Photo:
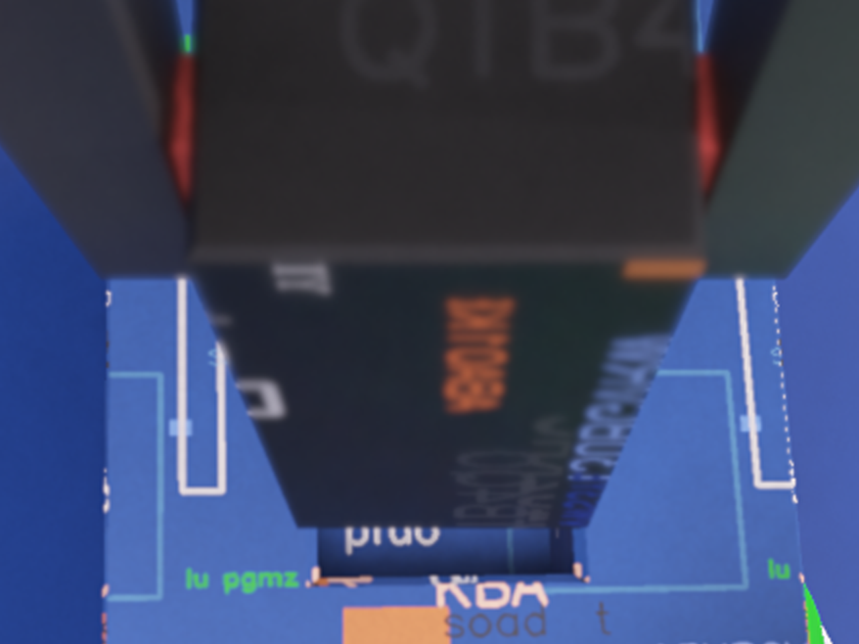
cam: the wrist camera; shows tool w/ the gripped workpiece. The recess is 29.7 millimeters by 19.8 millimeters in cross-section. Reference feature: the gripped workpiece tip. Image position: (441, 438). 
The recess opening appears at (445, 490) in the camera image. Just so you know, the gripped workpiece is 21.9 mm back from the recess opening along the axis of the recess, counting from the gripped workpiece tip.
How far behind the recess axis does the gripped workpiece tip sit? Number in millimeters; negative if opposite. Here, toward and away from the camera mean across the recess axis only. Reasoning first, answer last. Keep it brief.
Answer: Tip at (441, 438), recess at (445, 490)
Gap along the axis ≈ 21.9 mm
Pushed straight in, it lands at (424, 502)
Its miss has a component of 17.8 px toward the viewer
Scale that way ≈ 8.31 px/mm
Offset = 17.8 / 8.31 = 2.1 mm
=> -2.1
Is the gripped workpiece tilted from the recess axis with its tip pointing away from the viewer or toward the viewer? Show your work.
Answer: If it were straight, the gripped workpiece would be seen about 20° from end-on
It's seen about 17° from end-on
Its rear end leans 20 - 17 = 3° toward the viewer, so its tip points away from the viewer
=> Away
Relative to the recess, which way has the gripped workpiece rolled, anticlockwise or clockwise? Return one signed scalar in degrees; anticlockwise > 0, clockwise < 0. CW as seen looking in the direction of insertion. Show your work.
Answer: Across its tip, its midline runs from (306, 439) to (578, 438)
Matched to the recess, that would run from (306, 443) to (577, 433)
So it's rolled about 2° clockwise
=> -2
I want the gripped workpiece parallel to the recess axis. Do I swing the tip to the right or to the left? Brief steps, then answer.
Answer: Tip at (441, 438)
50 mm back along its center line: (443, 210)
If it were straight, that would be at (513, 183)
The difference has a component of 58.6 px to the left
At about 15.39 px/mm, that's 58.6 / 15.39 = 3.8 mm
Its rear end leans asin(3.8 / 50) = 4° that way, so its tip points to the right
=> Left
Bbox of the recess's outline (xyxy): [314, 408, 577, 576]
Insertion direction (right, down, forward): [-0.08, 0.21, 0.97]
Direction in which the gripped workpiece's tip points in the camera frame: [0.01, 0.17, 0.99]
